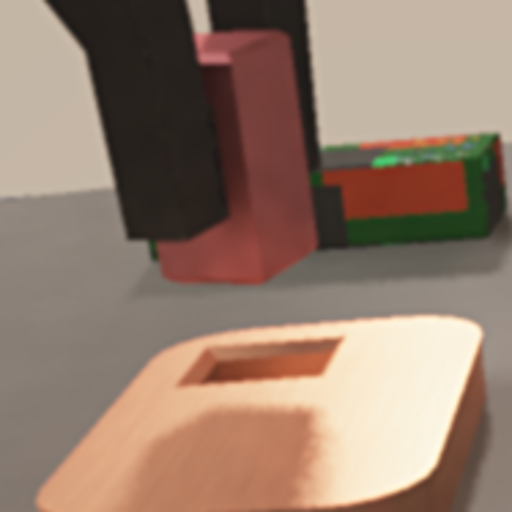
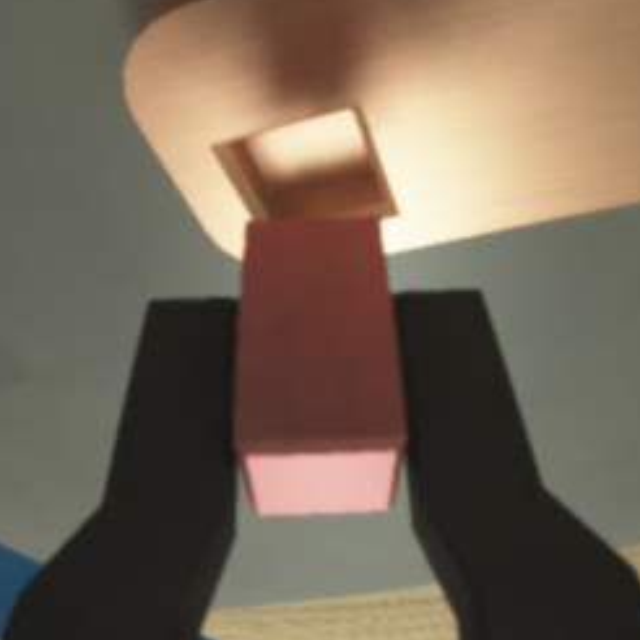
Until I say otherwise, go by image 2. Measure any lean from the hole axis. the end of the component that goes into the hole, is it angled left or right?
left

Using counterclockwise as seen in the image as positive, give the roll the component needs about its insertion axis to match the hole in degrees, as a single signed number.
18.2

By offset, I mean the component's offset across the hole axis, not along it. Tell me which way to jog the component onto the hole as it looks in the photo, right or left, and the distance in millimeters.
Left, 1 millimeter

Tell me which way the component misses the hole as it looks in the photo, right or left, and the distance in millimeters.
Right, 1 millimeter
